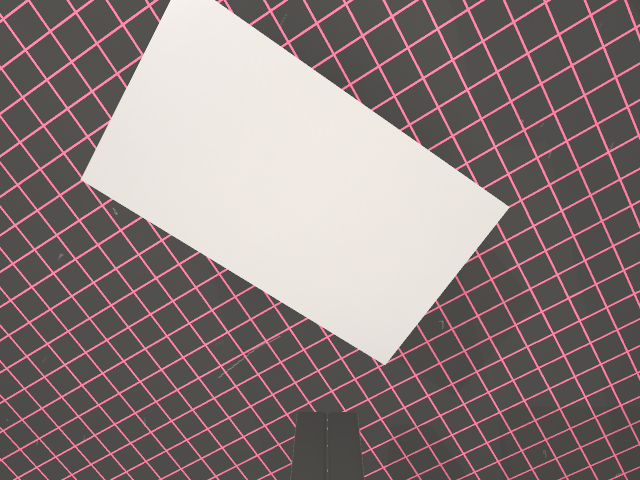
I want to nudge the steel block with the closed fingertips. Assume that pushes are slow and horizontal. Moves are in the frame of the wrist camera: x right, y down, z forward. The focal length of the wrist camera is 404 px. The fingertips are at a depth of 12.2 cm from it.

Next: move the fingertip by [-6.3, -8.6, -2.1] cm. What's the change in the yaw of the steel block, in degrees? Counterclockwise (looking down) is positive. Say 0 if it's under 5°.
-15

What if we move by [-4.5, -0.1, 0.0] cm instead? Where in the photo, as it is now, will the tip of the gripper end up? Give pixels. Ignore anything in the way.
[177, 443]
